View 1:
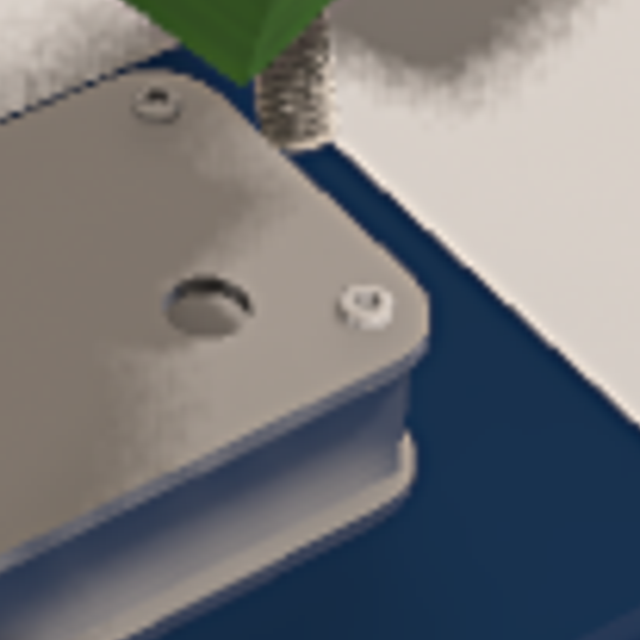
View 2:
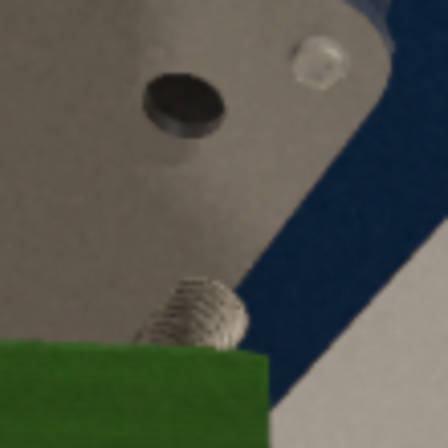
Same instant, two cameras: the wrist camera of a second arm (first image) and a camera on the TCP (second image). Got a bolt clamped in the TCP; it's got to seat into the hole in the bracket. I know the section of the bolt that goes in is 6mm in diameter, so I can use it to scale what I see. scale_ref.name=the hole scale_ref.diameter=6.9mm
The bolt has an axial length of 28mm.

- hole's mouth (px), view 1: (207, 307)
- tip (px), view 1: (300, 133)
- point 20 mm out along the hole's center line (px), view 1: (218, 111)
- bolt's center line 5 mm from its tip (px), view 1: (292, 72)
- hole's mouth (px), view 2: (183, 106)
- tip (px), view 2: (210, 308)
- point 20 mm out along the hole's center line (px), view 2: (121, 286)
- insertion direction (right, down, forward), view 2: [0.29, -0.75, 0.59]
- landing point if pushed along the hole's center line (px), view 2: (267, 114)
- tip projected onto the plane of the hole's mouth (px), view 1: (284, 339)
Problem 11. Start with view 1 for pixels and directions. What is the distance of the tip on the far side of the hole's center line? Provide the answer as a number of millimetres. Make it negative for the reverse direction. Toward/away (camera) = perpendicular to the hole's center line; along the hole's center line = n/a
-2.9
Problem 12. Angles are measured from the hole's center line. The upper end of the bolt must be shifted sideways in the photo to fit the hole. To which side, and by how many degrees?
Right, 10°
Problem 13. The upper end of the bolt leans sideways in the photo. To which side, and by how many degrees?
Left, 10°
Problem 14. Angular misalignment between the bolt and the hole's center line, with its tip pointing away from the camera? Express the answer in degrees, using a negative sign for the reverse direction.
-13
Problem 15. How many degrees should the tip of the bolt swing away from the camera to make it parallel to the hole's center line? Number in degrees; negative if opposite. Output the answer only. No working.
13
